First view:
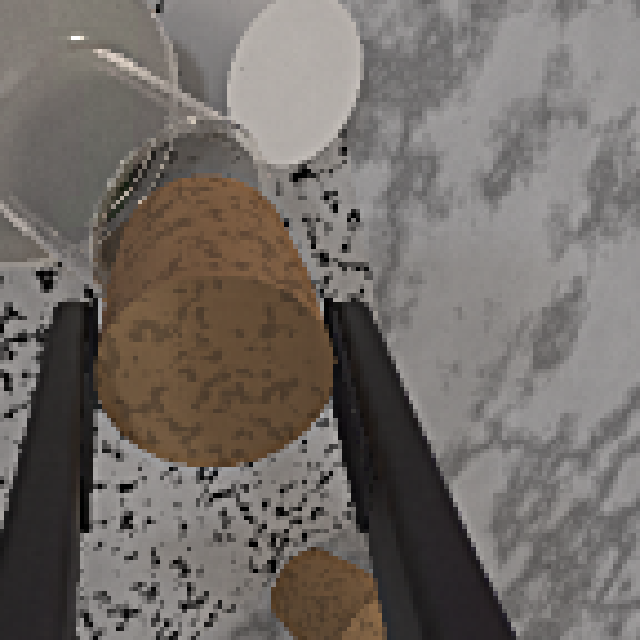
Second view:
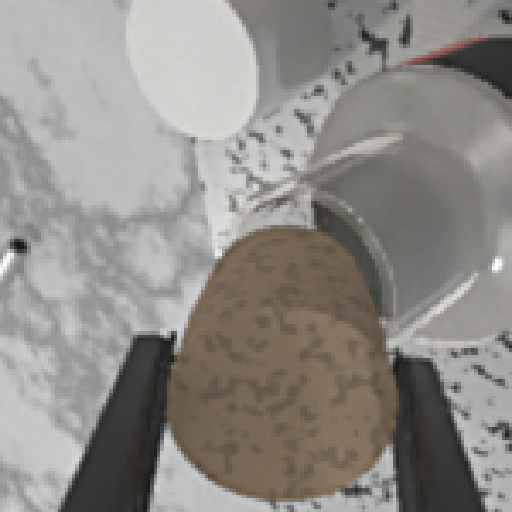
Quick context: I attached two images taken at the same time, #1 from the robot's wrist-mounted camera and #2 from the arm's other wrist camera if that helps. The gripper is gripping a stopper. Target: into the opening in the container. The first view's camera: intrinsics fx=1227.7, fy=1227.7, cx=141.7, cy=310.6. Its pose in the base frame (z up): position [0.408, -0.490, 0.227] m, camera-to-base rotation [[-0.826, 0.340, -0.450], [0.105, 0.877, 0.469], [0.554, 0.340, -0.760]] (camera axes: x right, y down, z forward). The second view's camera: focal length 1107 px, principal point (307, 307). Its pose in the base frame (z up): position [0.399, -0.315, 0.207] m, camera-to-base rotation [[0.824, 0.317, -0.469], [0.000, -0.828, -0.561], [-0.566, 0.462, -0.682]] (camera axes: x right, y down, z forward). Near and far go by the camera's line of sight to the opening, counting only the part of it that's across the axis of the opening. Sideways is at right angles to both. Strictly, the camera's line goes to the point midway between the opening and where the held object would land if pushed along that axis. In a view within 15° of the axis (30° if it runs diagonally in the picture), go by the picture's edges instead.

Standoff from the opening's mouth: 7.0 mm
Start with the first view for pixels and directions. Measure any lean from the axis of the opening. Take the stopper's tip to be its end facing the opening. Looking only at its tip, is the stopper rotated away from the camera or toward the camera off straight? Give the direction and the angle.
Away from the camera, 25.3°
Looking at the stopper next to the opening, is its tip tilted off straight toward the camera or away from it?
Its tip is tilted off away from the camera.
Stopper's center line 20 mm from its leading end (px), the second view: (283, 362)
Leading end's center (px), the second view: (286, 296)
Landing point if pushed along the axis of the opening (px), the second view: (310, 281)
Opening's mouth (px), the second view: (304, 284)
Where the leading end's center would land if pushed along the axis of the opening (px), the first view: (177, 229)
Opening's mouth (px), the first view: (183, 221)
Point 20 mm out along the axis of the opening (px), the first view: (264, 279)
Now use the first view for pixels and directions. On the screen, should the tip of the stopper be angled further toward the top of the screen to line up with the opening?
No
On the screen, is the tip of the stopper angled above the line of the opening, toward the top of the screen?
Yes
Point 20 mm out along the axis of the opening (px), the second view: (230, 329)
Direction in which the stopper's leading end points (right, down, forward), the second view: [0.00, -0.48, 0.88]
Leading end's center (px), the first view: (204, 248)
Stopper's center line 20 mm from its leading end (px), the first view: (210, 323)
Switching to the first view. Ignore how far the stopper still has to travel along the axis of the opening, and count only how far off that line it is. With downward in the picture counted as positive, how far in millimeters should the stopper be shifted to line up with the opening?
-1.5 mm
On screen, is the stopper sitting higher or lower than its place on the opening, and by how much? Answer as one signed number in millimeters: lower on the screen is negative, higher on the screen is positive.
-1.5 mm
